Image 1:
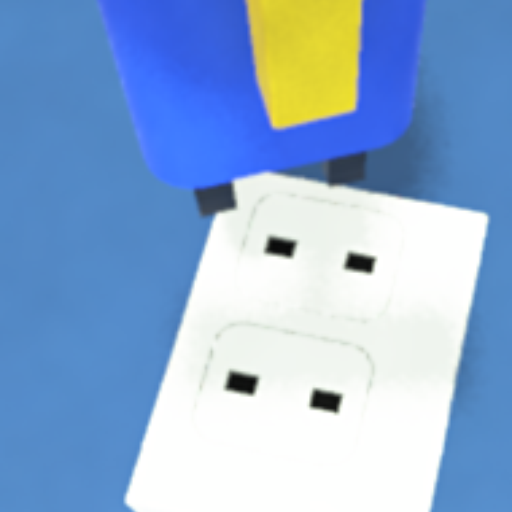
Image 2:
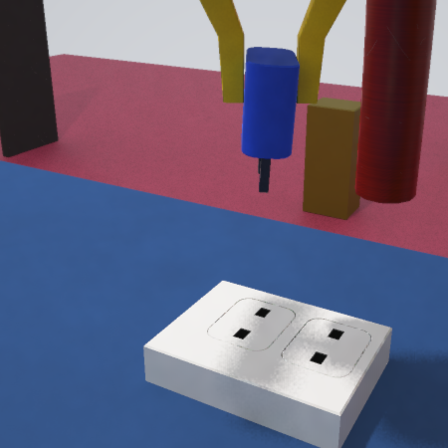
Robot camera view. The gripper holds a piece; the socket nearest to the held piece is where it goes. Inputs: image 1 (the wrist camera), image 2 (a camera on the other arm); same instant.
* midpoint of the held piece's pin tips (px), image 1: [280, 191]
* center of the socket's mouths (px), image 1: [283, 392]
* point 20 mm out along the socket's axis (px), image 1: [277, 360]
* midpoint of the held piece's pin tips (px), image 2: [262, 181]
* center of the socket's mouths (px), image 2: [252, 322]
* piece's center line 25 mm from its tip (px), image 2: [266, 127]
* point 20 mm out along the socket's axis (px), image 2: [253, 288]
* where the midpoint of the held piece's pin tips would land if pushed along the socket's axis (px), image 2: [259, 329]
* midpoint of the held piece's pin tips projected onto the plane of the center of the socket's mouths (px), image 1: [302, 373]
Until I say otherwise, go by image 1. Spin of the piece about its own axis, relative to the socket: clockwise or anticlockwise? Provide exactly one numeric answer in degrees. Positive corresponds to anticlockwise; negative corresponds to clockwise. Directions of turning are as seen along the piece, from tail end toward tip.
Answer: 29
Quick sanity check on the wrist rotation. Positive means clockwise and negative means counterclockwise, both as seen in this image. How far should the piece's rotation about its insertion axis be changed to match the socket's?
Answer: 29°
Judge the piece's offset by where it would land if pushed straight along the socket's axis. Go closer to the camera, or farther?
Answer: Closer.
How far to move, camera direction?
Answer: 4.3 mm toward the camera.
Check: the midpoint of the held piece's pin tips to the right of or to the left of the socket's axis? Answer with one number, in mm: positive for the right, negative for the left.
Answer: 5.4
